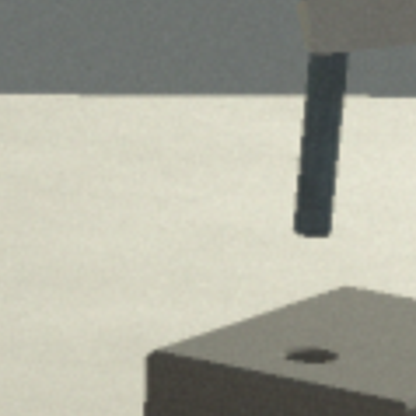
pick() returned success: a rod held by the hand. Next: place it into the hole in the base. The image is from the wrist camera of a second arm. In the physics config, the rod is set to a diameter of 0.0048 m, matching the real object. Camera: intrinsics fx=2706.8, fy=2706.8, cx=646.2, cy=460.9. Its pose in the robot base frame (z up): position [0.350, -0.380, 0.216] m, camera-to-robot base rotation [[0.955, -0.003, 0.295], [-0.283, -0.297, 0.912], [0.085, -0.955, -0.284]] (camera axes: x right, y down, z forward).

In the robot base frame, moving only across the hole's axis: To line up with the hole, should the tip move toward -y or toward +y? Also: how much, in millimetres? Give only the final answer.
3 mm +y
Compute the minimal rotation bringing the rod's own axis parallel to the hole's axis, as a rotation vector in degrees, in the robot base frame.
[-1, -2, 0]
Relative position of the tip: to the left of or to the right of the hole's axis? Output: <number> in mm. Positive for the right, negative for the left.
0
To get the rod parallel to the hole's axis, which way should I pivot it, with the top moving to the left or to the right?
Left
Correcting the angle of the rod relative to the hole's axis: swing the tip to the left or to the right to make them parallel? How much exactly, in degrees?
3 degrees right
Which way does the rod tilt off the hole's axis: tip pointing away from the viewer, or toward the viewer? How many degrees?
0 degrees
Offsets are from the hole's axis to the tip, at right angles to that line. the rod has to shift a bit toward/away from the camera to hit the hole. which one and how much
away, 3 mm
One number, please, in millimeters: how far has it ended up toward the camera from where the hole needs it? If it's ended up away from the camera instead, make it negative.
+3 mm
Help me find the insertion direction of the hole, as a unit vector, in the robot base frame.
[0.00, 0.00, -1.00]
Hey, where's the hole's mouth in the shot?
[309, 355]
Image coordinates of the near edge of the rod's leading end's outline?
[311, 238]
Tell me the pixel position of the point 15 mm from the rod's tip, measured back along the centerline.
[323, 116]
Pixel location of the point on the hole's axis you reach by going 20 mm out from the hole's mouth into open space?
[317, 201]
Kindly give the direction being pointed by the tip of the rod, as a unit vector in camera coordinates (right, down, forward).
[-0.13, 0.95, 0.29]
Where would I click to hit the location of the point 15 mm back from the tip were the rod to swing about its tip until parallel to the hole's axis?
[317, 115]
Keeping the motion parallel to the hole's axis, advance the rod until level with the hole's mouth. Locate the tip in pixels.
[305, 360]
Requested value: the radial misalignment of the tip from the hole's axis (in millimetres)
3
